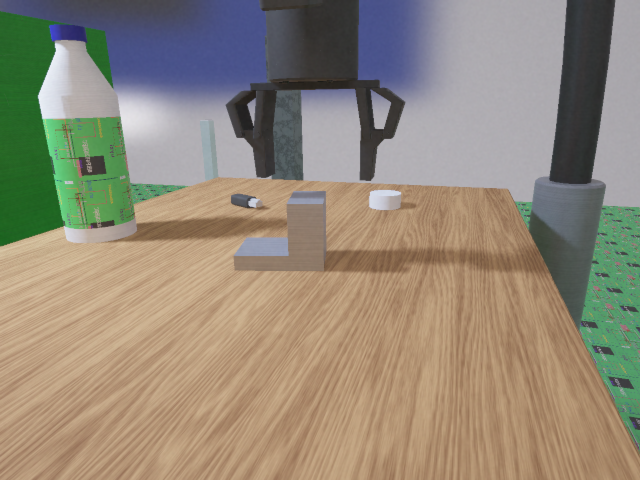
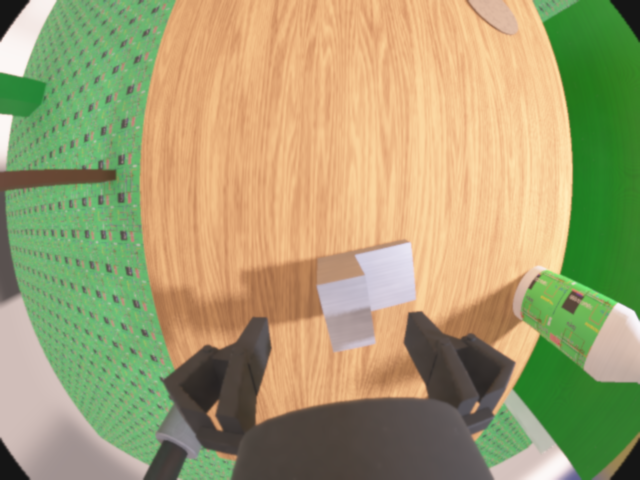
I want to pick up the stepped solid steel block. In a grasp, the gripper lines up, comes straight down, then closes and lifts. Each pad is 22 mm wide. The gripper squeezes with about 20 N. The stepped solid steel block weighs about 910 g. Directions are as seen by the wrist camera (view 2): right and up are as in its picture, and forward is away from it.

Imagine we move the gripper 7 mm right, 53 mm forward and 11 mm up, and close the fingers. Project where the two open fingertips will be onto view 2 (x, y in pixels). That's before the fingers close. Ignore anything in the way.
(292, 294) and (391, 290)

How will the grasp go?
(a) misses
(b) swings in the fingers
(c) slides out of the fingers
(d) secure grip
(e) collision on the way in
d
